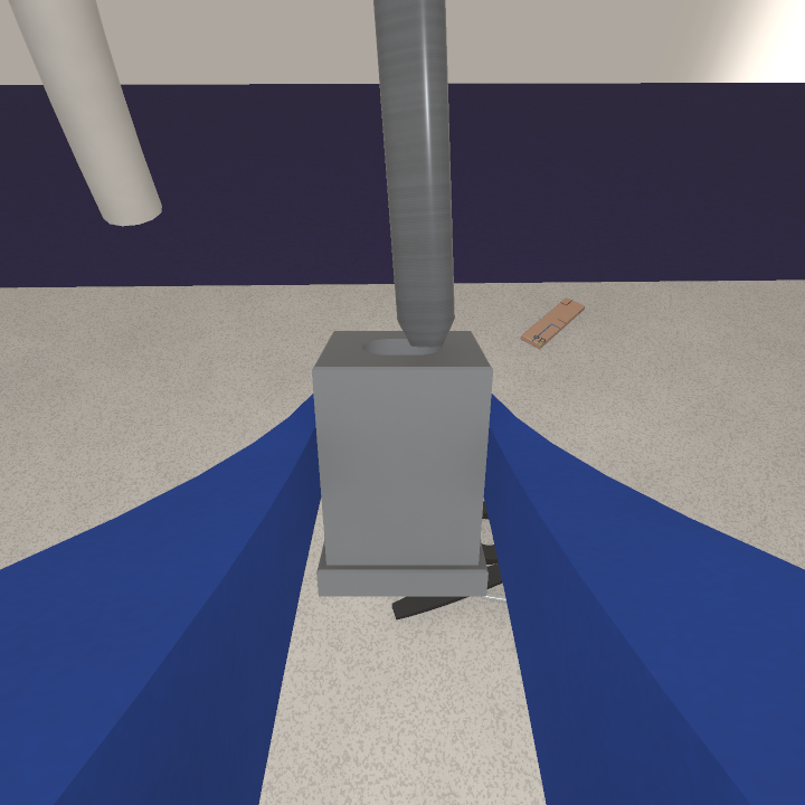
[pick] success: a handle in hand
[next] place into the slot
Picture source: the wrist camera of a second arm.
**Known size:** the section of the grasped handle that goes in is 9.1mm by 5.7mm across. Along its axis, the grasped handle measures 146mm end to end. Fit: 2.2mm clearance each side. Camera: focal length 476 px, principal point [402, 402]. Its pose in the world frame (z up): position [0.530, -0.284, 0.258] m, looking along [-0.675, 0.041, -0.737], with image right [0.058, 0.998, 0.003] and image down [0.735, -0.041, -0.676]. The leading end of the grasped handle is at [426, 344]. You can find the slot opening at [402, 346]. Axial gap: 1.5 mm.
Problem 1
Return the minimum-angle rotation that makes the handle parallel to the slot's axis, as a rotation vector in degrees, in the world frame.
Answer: [-4, 0, -2]
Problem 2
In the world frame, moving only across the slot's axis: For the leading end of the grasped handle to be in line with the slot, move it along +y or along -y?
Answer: -y
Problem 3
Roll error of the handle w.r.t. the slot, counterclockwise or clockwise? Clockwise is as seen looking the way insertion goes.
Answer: clockwise
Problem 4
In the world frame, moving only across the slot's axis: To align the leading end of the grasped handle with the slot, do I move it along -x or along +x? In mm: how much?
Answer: -x, 4 mm
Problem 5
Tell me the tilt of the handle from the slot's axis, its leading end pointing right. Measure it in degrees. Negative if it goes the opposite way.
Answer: 4.0
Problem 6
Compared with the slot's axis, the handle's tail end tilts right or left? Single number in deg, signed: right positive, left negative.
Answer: -4.0
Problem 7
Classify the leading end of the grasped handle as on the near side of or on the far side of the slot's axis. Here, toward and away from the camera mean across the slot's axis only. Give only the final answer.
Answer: near side
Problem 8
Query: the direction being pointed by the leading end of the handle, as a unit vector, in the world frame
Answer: [0.43, 0.05, -0.90]
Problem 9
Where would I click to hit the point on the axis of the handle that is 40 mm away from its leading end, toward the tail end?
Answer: [410, 38]
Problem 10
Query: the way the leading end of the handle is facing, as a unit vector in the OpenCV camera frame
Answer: [0.07, 0.93, 0.37]
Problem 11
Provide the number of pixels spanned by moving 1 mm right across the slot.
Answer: 6.0
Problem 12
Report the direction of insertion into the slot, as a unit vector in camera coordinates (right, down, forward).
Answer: [0.00, 0.93, 0.38]
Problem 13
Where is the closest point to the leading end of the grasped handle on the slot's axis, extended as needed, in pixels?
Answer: [402, 337]
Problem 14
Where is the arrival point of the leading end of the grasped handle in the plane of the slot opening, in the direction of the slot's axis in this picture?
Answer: [426, 353]
